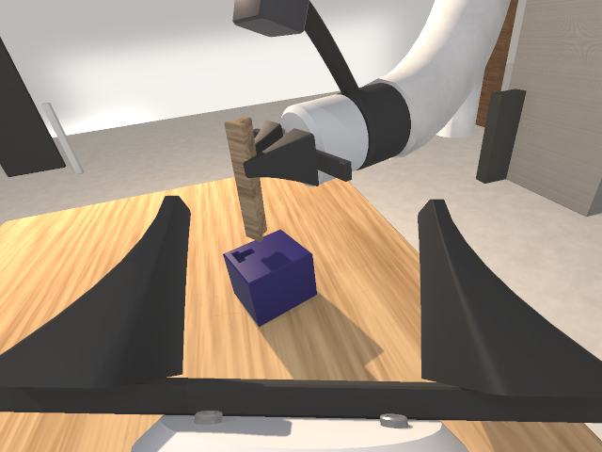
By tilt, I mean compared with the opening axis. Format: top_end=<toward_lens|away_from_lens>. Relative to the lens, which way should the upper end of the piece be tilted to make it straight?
top_end=away_from_lens
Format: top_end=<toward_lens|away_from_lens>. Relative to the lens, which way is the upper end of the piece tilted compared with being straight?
top_end=toward_lens
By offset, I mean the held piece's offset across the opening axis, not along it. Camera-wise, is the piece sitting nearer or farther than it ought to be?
farther
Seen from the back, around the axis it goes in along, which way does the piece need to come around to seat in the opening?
Clockwise
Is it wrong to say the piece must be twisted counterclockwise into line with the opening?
Yes
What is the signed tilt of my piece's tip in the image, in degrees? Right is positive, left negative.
-2°
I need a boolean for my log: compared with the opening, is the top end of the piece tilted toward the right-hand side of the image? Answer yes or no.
yes
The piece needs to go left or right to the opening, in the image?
Left
